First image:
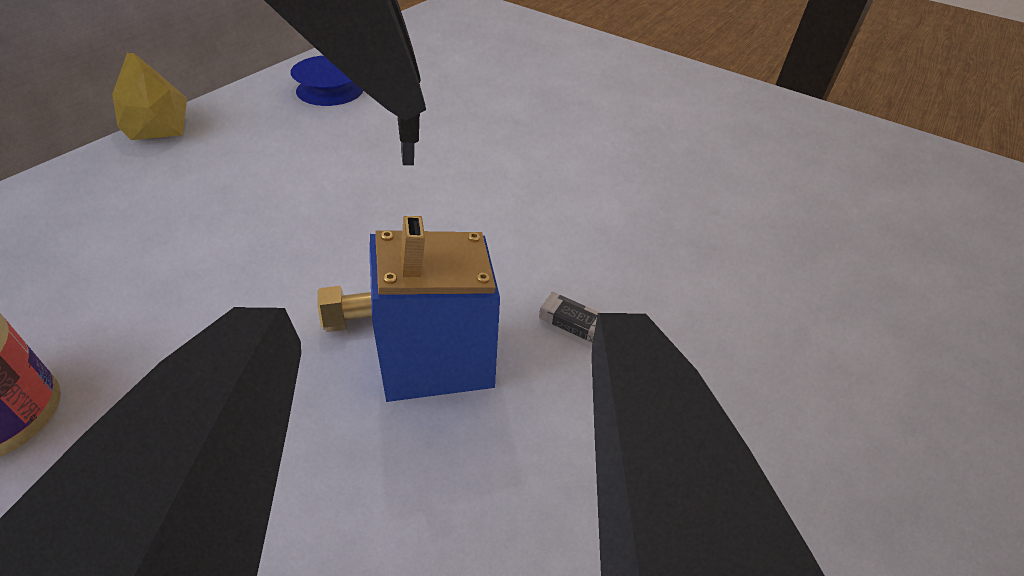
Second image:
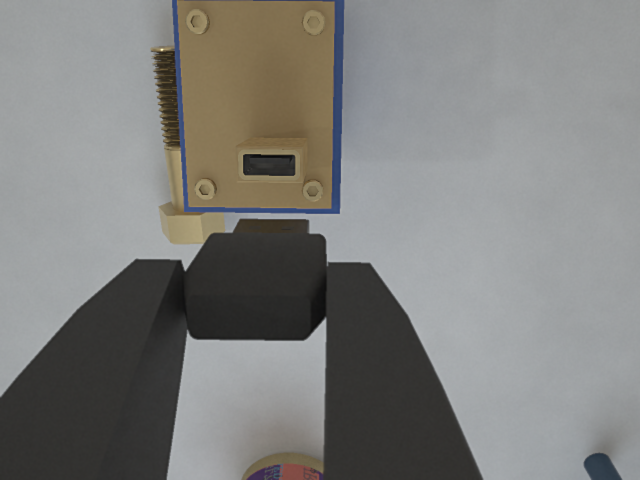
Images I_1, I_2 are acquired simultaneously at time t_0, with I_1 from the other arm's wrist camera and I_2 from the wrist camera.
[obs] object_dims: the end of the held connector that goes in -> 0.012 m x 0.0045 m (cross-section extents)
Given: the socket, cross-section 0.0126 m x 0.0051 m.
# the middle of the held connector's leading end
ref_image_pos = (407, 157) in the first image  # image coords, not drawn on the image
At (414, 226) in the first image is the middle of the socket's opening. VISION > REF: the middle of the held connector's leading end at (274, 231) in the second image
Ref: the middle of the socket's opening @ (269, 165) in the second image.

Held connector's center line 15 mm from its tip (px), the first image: (408, 124)
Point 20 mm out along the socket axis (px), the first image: (417, 190)
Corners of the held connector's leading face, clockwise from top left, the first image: (400, 148), (411, 149), (414, 165), (402, 165)
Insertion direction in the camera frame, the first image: [-0.18, 0.71, 0.68]
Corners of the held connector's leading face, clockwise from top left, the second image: (239, 218), (309, 218), (309, 243), (240, 243)
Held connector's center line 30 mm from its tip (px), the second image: (252, 304)
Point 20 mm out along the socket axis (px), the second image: (258, 178)
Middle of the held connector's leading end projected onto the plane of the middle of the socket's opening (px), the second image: (291, 189)
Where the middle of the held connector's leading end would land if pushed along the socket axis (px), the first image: (401, 233)
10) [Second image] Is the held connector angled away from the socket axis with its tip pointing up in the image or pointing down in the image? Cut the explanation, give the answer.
Up
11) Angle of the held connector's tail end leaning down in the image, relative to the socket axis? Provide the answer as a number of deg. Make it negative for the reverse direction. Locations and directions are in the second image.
2
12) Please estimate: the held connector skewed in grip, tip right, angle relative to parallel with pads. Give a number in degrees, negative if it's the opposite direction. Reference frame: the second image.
-1
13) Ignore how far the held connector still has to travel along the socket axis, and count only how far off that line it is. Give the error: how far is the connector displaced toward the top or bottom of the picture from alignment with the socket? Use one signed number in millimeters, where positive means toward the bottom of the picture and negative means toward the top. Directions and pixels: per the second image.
+5.9 mm
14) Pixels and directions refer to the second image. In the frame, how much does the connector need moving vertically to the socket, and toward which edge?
5.9 mm, toward the top edge
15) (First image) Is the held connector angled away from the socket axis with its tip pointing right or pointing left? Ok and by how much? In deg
Right, 2°
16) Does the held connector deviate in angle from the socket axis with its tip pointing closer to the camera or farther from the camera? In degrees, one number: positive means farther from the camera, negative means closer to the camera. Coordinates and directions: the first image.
1
